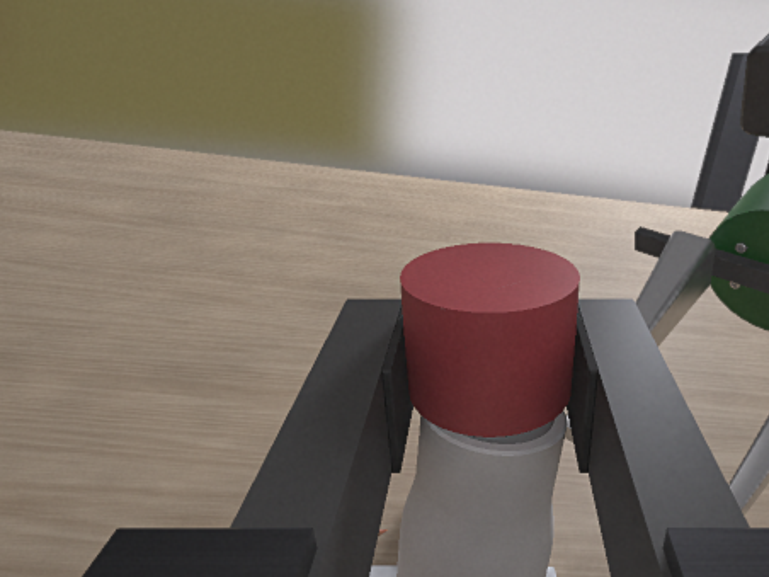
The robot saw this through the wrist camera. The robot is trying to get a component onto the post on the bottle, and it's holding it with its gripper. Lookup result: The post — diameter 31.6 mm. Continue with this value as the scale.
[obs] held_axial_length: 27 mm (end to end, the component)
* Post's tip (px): [495, 407]
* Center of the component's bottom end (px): [489, 387]
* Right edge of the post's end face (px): [564, 418]
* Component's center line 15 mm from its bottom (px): [489, 326]
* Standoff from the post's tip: 0.25 cm
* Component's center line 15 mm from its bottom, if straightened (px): [498, 325]
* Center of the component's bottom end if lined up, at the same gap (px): [496, 398]
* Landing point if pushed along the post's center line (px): [488, 396]
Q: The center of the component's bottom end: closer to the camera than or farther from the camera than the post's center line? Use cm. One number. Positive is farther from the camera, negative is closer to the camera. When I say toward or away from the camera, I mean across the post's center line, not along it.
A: +0.41
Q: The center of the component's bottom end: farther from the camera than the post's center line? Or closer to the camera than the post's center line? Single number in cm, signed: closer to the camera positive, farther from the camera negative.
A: -0.41
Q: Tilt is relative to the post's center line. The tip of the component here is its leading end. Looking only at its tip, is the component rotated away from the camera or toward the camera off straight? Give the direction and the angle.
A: Away from the camera, 4.0°
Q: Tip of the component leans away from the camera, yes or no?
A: Yes
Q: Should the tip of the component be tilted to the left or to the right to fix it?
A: The tip should be tilted to the left.
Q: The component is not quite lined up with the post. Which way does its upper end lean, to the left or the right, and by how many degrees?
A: To the left, 6.7°
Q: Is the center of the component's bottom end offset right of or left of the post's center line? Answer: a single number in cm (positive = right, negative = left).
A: -0.18
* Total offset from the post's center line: 0.45 cm
